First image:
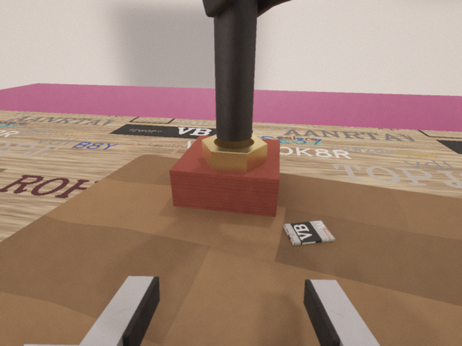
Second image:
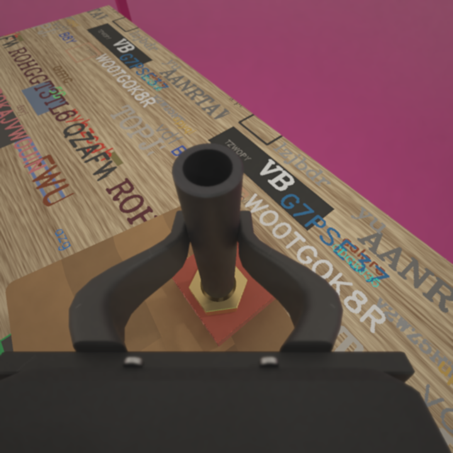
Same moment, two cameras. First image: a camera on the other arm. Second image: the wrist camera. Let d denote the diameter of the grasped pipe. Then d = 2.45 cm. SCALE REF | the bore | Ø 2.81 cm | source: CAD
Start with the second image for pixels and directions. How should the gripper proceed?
It's lined up and straight, so push it straight in.
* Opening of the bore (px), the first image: (234, 141)
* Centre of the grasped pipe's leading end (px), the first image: (234, 135)
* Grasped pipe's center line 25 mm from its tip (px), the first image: (234, 98)
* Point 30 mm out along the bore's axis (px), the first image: (234, 97)
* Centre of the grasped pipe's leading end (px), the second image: (218, 281)
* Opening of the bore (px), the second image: (218, 283)
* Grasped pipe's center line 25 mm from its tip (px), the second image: (217, 270)
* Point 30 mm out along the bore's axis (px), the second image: (217, 270)
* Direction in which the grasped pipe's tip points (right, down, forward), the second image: [0.00, 0.50, 0.87]
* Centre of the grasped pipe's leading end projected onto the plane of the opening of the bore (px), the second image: (218, 283)
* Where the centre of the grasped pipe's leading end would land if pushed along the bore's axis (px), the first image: (234, 141)
